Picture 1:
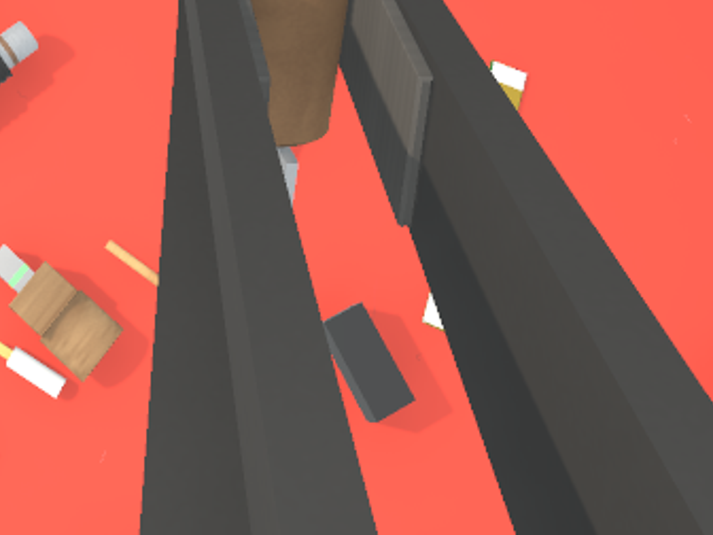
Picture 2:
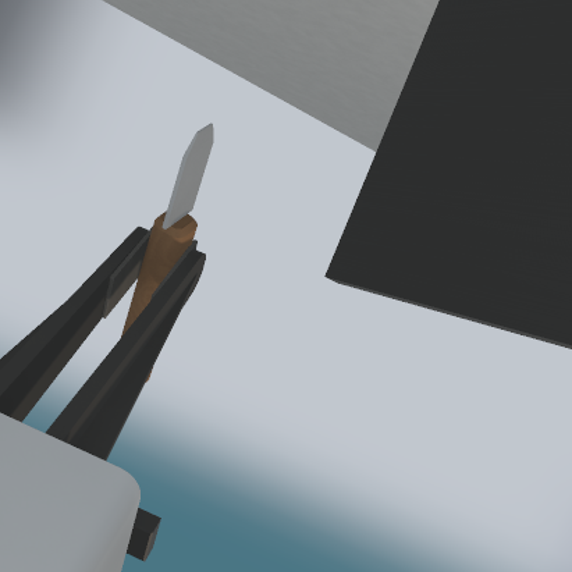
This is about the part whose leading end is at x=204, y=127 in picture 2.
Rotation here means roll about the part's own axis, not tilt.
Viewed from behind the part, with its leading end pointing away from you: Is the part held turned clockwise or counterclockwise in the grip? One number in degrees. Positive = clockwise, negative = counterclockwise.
-11

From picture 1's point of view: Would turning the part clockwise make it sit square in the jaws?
yes
